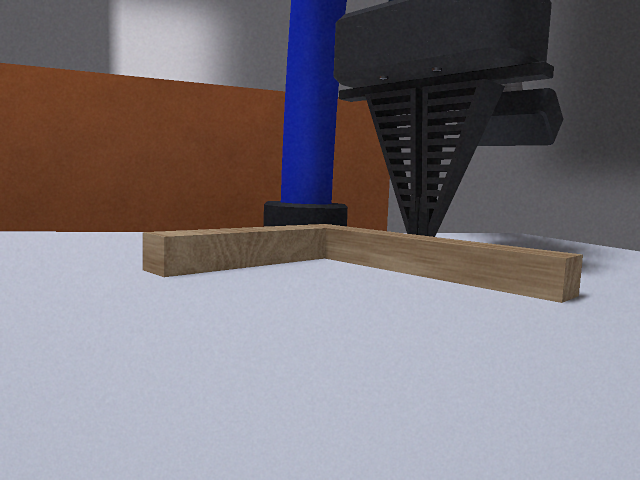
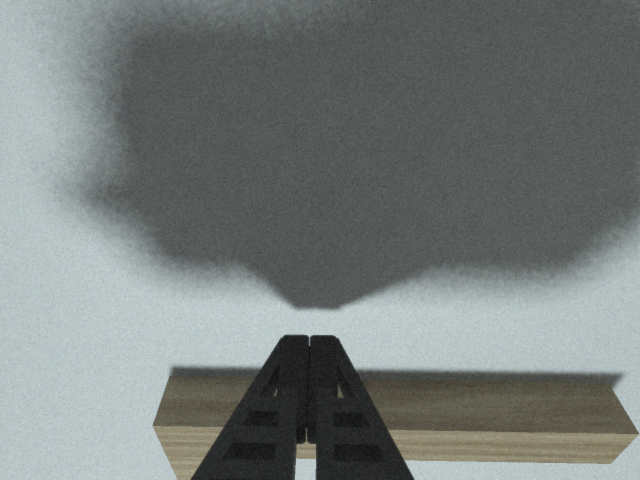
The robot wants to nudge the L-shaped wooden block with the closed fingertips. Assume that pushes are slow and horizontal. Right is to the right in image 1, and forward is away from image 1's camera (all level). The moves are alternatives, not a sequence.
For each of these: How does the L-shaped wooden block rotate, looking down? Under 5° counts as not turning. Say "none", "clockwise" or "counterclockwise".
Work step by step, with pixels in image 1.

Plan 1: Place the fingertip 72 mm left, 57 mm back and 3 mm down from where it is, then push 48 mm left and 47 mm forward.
Center of mass: [346, 251]
Path: [294, 252] to [215, 237]
Looking along the push, its line passes 25 mm left of the center of mass.
Pushing on the left turns it clockwise.
Answer: clockwise

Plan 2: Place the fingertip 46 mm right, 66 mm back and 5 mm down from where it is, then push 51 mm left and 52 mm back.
Center of mass: [346, 251]
Path: [549, 267] to [473, 287]
Looking along the push, its line passes 79 mm left of the center of mass.
Pushing on the left turns it clockwise.
Answer: clockwise

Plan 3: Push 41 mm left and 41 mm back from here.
Center of mass: [346, 251]
Path: [421, 237] to [357, 243]
The line of the push goes through the center of mass.
That leaves almost no lever to turn it.
Answer: none
